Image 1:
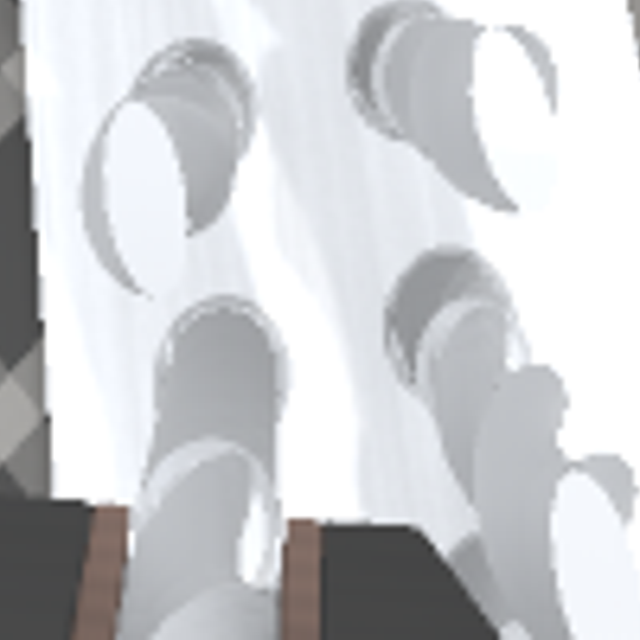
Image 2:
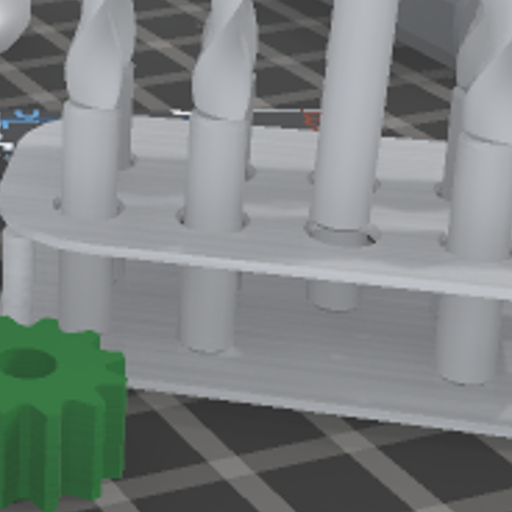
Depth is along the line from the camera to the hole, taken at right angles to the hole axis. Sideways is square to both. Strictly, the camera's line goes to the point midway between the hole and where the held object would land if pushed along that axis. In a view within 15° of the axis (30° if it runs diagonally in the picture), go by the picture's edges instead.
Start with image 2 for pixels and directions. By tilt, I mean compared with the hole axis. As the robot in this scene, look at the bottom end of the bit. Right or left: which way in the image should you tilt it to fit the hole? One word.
right

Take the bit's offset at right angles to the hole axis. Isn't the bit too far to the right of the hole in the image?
No
